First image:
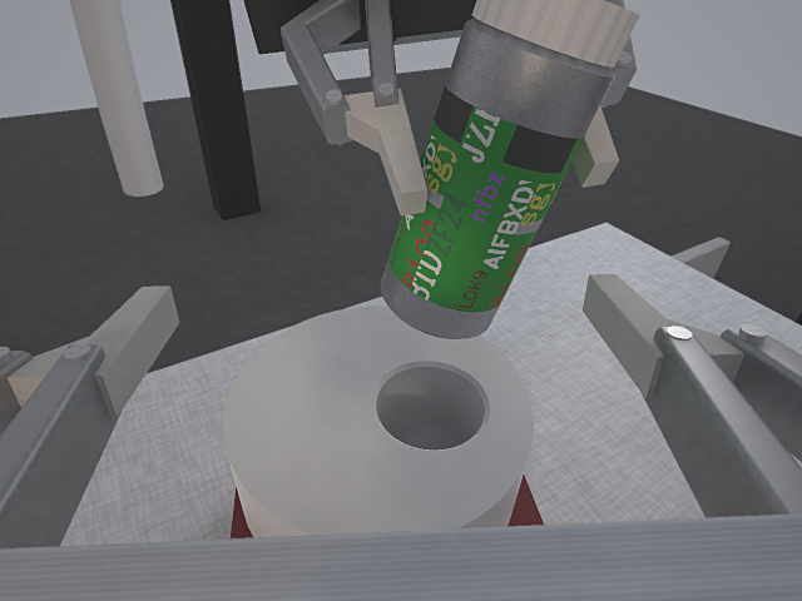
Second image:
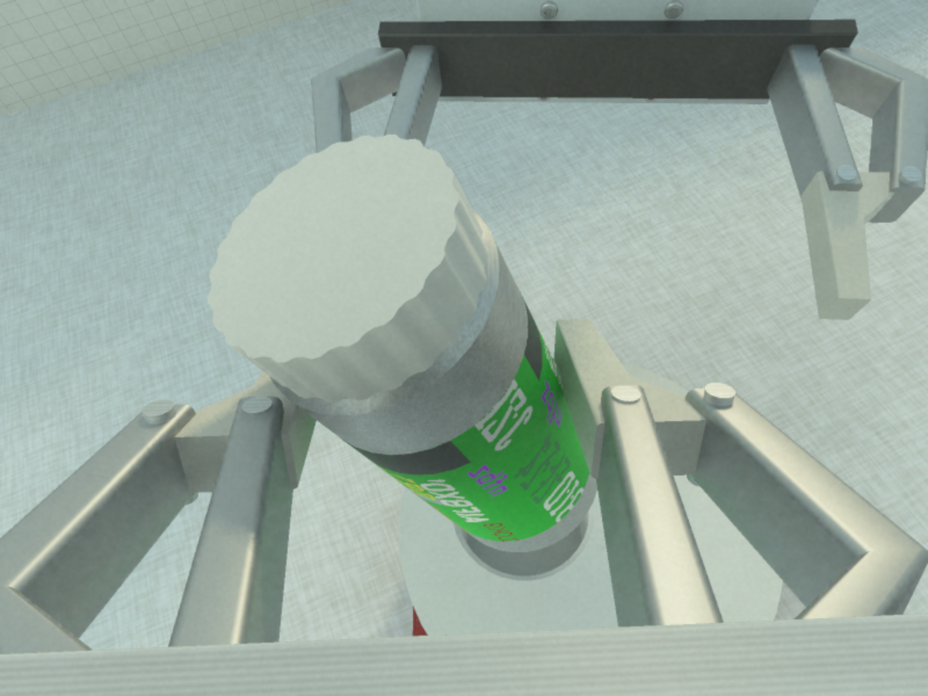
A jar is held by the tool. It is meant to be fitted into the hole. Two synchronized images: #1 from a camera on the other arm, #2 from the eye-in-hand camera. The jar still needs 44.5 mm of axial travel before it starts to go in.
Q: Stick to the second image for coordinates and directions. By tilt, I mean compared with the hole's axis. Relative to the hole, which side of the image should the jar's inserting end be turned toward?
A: Left

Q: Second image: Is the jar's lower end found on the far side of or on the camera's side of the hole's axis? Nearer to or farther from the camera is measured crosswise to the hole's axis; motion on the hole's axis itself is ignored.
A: Camera's side

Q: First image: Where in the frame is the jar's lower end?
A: (434, 304)

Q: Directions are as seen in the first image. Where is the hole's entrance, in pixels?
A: (430, 401)

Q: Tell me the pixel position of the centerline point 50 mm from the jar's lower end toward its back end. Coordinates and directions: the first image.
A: (488, 172)

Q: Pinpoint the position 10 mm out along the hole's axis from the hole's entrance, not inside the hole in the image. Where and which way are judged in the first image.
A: (432, 384)

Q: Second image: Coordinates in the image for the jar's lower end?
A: (522, 474)

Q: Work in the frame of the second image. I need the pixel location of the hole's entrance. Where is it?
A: (522, 506)

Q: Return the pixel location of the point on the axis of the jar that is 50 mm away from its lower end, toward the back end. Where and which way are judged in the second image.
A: (454, 392)

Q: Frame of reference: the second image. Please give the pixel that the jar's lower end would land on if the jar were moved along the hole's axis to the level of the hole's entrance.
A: (524, 522)

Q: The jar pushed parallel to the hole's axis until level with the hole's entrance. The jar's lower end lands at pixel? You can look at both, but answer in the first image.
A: (427, 392)

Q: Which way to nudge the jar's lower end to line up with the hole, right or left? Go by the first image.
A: Right

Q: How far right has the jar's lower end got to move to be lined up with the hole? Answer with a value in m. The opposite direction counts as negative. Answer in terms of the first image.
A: 0.002
